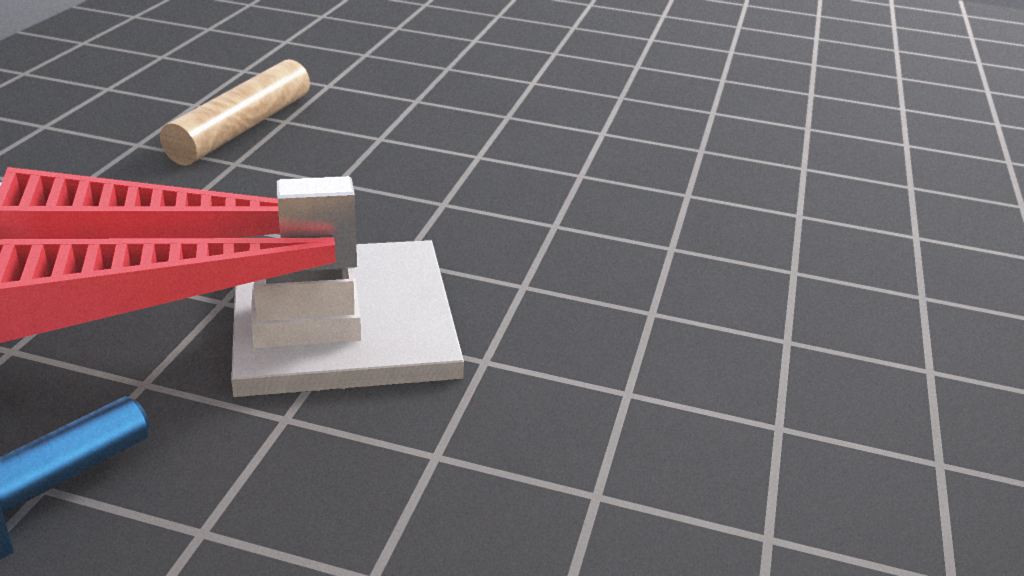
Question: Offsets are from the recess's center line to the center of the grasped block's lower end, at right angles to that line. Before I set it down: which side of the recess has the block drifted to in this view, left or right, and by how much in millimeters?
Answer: Right, 6.1 millimeters
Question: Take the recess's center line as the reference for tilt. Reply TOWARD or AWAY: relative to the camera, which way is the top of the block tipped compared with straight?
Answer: AWAY
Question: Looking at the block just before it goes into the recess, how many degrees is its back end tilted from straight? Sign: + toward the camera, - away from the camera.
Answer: -3°
